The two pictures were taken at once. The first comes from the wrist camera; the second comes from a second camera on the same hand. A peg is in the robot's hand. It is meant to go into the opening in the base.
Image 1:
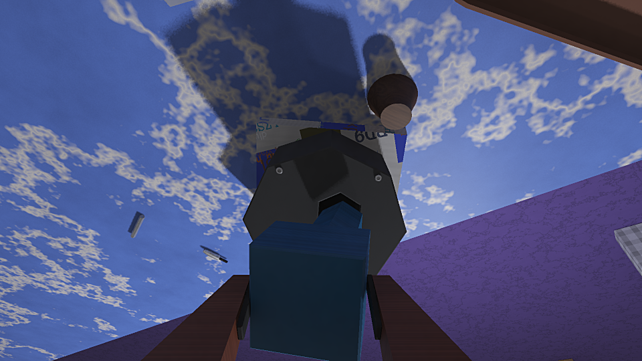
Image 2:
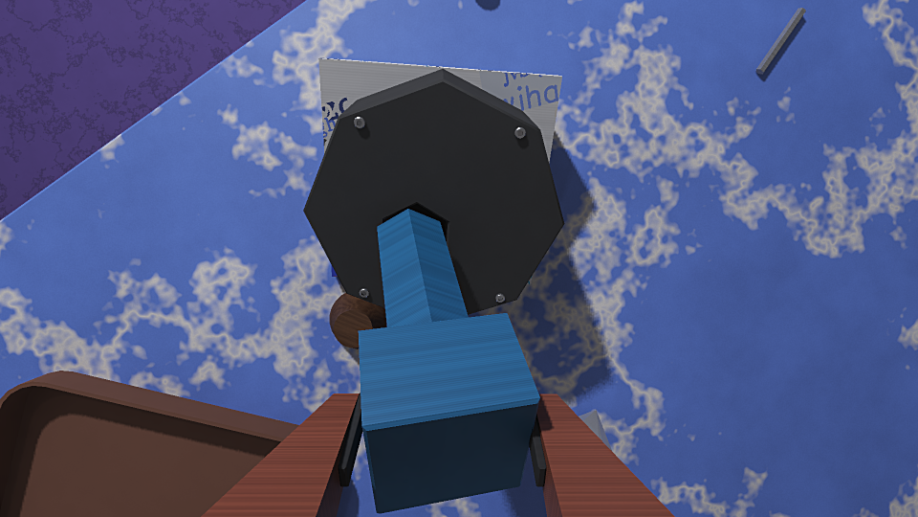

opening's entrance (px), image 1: [338, 214]
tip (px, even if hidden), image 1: [342, 222]
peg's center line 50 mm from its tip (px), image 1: [330, 247]
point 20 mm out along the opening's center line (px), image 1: [338, 227]
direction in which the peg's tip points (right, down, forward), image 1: [0.18, -0.17, 0.97]
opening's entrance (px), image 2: [415, 237]
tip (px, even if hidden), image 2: [409, 237]
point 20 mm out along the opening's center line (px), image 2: [413, 255]
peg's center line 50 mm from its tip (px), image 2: [423, 308]
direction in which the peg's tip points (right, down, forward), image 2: [-0.20, -0.60, 0.77]
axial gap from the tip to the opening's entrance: 7 mm
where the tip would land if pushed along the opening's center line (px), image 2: [410, 232]
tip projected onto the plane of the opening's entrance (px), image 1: [342, 218]

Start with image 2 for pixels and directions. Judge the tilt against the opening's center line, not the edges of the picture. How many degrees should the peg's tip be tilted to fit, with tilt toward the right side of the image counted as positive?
11°

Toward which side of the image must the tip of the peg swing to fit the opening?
Right

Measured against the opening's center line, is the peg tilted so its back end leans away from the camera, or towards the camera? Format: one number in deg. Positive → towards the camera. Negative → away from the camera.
-10

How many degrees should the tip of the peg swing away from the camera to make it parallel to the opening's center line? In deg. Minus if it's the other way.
+10

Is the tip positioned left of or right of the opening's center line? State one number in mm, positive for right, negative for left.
-3

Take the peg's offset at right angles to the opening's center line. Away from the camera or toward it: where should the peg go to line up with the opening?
Away from it

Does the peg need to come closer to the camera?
No.

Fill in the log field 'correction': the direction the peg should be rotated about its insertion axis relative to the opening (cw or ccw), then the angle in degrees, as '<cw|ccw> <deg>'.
cw 3

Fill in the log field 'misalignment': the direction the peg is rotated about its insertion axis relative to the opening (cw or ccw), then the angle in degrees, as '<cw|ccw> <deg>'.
ccw 3

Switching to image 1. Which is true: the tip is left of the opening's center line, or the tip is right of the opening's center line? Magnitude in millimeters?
right, 3 mm
